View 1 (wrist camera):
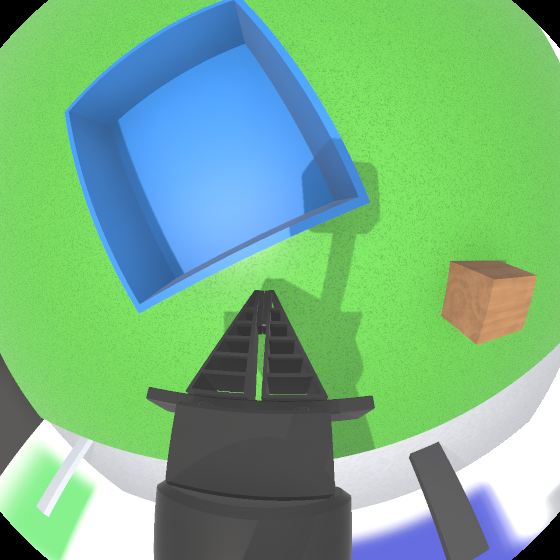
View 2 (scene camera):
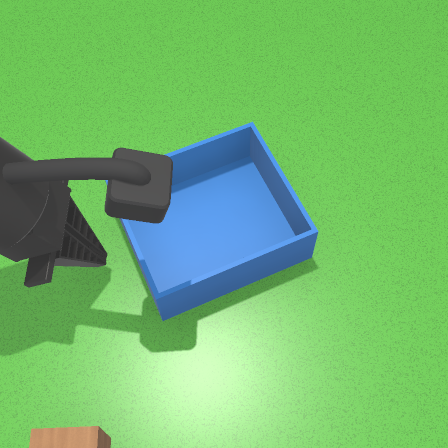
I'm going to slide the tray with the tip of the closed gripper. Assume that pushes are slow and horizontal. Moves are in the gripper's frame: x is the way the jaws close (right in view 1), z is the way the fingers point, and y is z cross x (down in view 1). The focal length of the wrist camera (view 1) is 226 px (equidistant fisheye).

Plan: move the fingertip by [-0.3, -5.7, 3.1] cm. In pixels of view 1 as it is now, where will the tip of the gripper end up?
[257, 177]

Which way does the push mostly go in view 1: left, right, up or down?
up

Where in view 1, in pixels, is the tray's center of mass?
[195, 142]

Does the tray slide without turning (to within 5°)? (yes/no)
no

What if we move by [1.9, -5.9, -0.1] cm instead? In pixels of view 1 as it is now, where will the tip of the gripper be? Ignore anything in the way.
[304, 201]
